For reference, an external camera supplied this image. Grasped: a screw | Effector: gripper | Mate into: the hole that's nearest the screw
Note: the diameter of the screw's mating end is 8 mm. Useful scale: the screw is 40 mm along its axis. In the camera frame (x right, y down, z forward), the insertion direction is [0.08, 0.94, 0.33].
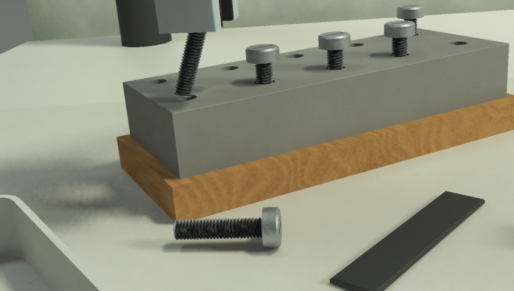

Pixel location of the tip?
(182, 94)
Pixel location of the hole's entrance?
(186, 97)
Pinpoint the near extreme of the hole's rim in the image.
(186, 100)
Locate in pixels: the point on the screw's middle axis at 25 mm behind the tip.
(195, 38)
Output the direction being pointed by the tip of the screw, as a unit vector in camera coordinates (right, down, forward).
[-0.25, 0.93, 0.28]
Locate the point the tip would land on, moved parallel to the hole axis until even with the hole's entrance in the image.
(183, 100)
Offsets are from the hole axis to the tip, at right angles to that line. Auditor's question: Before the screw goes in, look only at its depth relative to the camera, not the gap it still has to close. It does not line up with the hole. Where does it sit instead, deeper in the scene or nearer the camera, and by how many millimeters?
Nearer the camera, 4.0 mm
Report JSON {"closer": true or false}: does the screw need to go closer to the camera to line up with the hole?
{"closer": false}
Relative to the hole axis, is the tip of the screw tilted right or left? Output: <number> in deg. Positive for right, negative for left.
-19
